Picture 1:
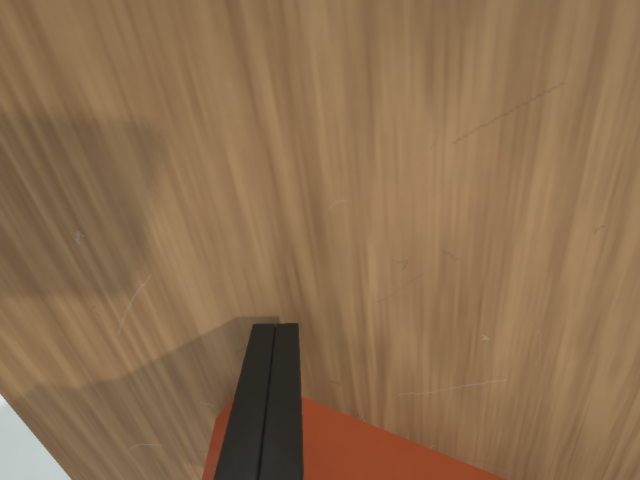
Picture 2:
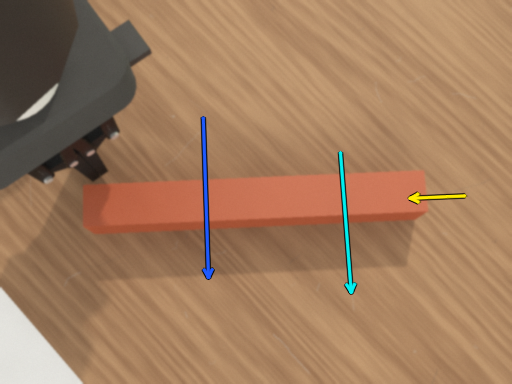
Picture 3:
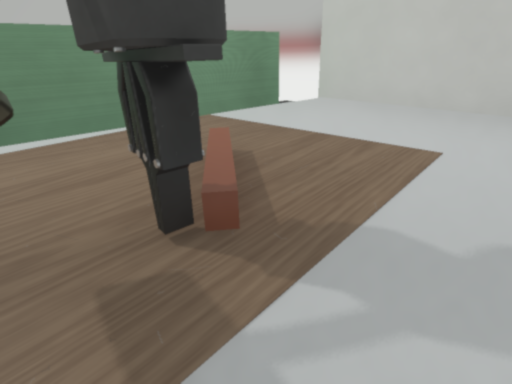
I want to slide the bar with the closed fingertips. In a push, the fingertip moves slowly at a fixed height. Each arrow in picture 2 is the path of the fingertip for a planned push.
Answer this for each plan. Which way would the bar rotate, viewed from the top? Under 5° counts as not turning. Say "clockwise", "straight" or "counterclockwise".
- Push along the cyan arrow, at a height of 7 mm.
clockwise
